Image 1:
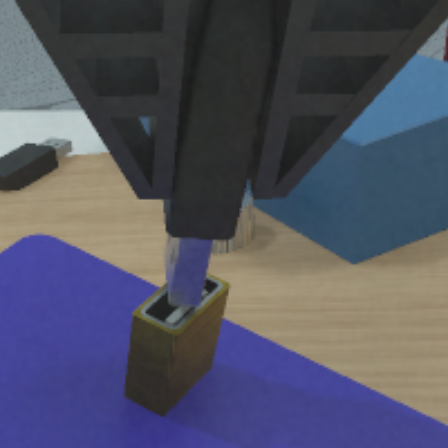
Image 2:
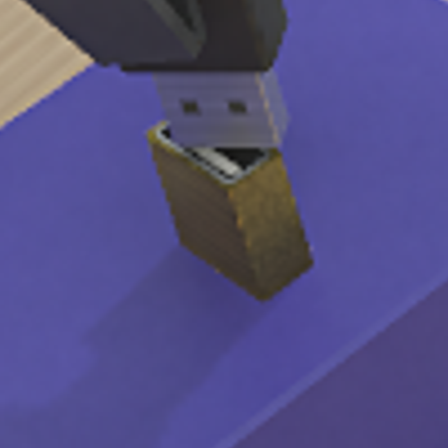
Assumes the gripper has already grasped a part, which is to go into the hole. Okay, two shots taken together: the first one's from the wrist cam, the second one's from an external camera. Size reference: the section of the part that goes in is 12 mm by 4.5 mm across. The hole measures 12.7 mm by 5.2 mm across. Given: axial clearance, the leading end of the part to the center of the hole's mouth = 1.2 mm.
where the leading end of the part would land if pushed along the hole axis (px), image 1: (180, 287)
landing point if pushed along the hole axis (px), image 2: (234, 142)
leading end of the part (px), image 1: (181, 280)
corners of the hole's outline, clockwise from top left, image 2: (158, 132), (195, 106), (267, 154), (230, 181)
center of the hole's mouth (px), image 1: (182, 298)
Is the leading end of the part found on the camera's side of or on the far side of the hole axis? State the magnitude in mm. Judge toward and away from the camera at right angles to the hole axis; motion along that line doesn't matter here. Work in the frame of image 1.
far side, 2.4 mm
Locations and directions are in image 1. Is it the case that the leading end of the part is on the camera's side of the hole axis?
no
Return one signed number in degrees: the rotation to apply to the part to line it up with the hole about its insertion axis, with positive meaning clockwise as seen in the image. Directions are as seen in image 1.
36
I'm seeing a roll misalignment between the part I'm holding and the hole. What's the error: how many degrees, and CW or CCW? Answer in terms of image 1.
36° CCW
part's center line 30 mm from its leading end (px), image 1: (221, 59)
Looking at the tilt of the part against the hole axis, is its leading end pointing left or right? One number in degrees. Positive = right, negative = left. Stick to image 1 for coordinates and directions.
-1
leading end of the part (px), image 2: (232, 133)
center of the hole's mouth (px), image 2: (212, 143)
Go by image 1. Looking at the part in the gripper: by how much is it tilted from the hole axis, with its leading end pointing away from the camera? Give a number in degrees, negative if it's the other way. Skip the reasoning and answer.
0
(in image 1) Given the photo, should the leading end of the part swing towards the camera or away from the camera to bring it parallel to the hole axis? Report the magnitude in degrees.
0°
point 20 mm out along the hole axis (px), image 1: (204, 164)
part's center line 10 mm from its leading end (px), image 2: (209, 62)
